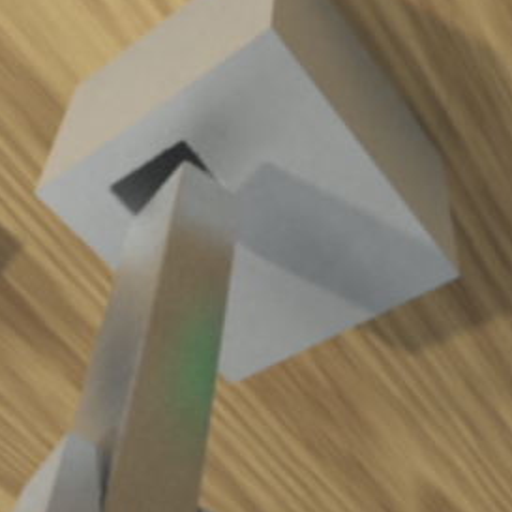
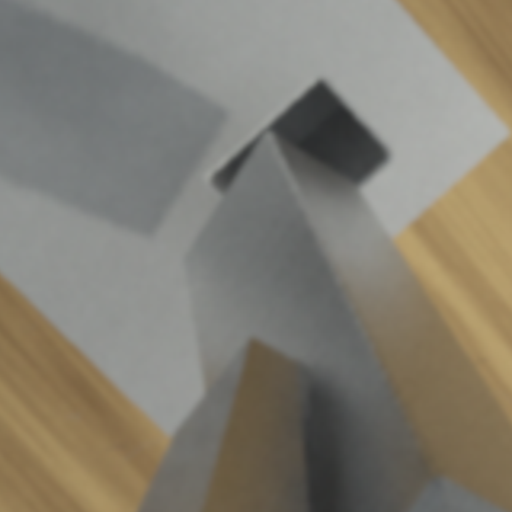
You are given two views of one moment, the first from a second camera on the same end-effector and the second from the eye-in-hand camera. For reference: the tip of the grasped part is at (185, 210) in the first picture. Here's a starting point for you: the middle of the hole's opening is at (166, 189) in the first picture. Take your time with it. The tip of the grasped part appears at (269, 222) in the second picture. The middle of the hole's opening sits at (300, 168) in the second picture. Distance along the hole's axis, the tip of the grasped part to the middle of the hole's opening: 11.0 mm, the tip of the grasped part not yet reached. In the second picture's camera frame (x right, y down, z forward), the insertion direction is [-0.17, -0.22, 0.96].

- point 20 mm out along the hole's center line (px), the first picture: (151, 257)
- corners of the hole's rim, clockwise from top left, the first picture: (108, 189), (182, 140), (226, 189), (152, 234)
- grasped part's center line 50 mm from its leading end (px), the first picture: (137, 428)
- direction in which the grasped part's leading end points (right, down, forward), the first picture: [0.14, -0.68, 0.72]
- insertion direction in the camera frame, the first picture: [0.13, -0.69, 0.72]
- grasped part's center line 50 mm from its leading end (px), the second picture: (332, 383)
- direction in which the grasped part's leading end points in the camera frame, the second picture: [-0.19, -0.23, 0.95]
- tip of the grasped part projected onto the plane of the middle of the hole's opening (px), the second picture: (261, 199)
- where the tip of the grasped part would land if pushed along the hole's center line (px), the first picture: (192, 174)
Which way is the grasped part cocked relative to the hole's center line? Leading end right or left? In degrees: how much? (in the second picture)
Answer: left, 1°
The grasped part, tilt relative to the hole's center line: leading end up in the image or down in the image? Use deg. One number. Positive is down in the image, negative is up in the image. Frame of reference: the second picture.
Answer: -1
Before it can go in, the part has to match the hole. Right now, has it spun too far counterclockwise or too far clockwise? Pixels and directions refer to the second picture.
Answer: counterclockwise
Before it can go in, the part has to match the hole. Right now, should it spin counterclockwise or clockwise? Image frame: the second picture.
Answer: clockwise
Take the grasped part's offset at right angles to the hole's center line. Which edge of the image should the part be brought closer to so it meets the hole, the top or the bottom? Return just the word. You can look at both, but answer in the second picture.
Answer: top
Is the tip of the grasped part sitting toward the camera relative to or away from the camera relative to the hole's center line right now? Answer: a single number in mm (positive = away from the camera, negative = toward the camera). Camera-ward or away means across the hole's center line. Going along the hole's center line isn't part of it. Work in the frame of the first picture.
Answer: -4.1
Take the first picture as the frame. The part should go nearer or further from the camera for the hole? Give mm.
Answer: Further, 4.1 mm.
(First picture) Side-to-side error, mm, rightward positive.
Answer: 3.9 mm
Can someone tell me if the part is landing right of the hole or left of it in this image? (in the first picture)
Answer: It's landing right of it.
